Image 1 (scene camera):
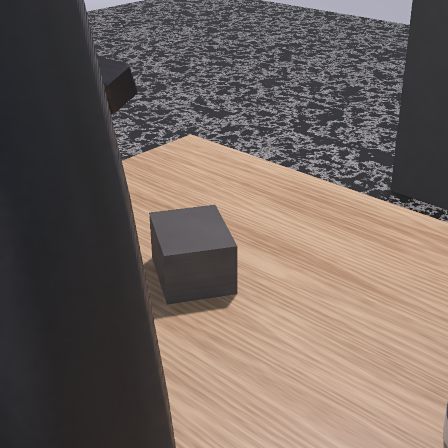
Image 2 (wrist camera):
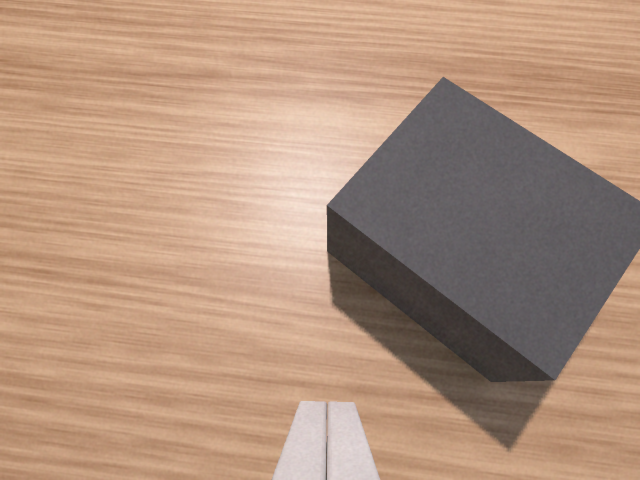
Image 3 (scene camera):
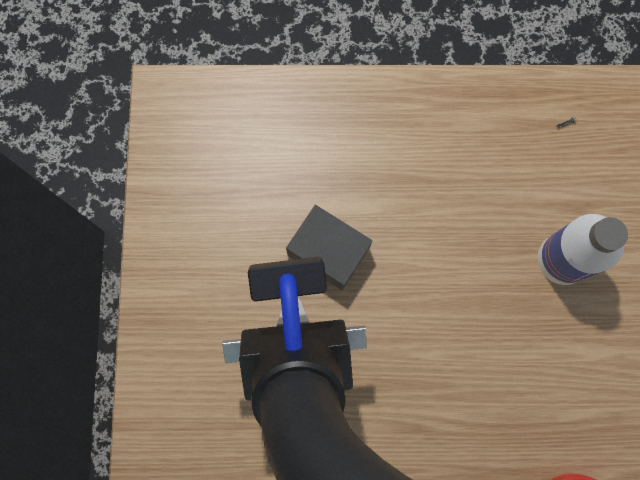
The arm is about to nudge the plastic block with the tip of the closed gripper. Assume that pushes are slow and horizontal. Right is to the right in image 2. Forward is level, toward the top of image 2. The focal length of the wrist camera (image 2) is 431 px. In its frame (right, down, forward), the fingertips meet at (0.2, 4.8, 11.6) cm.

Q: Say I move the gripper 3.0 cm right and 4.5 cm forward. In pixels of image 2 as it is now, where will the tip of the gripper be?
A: (426, 257)

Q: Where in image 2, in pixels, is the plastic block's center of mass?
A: (468, 235)

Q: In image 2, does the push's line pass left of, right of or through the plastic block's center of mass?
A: Left of it

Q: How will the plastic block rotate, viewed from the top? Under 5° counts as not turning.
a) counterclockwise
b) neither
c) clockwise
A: c

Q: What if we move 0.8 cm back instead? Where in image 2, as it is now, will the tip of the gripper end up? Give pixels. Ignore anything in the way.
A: (327, 448)

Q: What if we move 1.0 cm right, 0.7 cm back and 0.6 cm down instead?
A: (364, 445)
